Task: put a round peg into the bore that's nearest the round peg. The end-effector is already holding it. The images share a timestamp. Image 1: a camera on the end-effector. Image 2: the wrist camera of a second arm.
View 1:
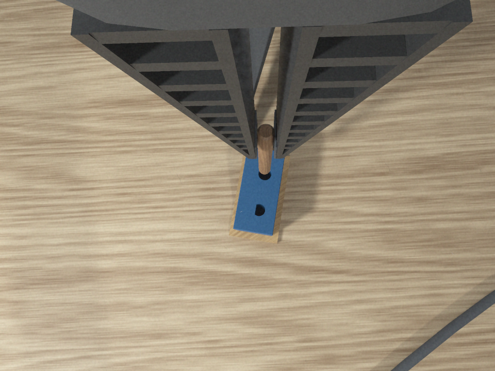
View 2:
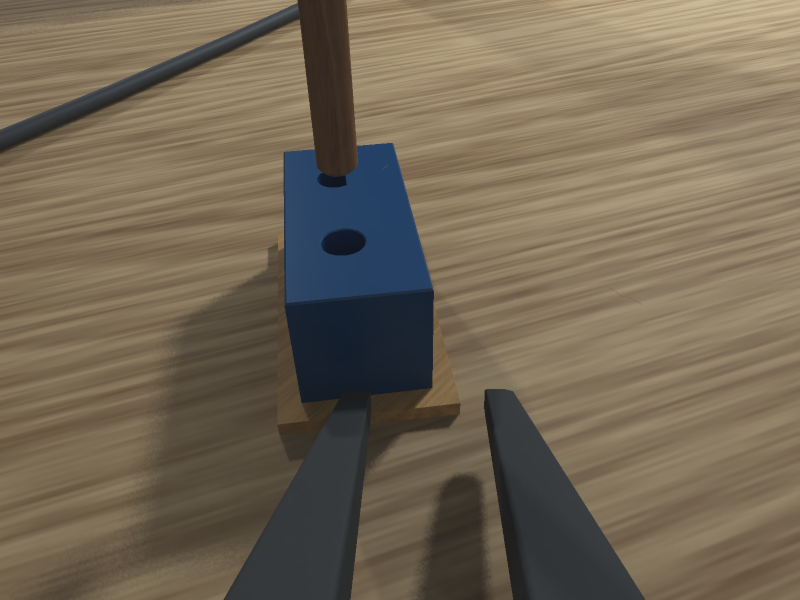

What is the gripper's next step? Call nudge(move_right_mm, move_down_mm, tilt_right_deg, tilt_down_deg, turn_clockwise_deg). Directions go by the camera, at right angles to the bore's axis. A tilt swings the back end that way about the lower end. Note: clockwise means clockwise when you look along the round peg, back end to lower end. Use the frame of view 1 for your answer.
nudge(0.3, -0.3, 0, 0, 0)
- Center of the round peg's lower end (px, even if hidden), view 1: (264, 168)
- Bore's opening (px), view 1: (264, 173)
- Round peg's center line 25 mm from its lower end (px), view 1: (264, 159)
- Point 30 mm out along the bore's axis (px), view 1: (265, 163)
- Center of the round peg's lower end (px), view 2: (337, 169)
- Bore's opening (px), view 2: (343, 241)
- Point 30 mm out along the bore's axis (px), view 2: (330, 105)
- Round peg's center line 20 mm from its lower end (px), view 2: (328, 67)
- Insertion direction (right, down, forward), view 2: [0.02, 0.76, 0.65]
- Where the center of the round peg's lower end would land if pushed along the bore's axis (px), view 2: (344, 240)
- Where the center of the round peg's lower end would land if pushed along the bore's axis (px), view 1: (264, 174)

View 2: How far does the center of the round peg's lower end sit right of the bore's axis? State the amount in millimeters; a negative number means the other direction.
0.3
